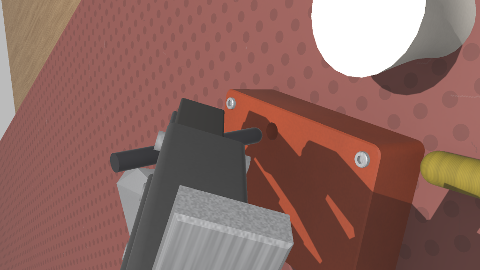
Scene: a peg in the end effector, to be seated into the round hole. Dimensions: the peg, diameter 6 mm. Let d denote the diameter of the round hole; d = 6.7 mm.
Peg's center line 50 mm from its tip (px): (141, 157)
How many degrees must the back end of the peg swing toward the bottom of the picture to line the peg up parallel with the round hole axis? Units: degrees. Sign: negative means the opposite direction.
-6
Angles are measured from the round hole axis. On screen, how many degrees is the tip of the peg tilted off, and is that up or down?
6°, up
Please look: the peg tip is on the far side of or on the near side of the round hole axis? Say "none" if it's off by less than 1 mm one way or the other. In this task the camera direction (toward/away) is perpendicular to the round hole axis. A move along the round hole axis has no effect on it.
Far side
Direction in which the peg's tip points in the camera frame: [0.76, -0.14, 0.63]
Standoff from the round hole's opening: 2.6 mm
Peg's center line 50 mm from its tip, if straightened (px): (136, 141)
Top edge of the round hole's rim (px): (271, 122)
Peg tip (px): (260, 134)
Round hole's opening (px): (271, 131)
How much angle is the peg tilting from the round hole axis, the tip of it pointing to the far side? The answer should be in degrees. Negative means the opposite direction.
3
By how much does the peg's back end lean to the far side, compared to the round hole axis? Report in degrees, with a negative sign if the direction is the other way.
-3
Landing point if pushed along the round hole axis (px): (265, 133)
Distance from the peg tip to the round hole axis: 4.0 mm
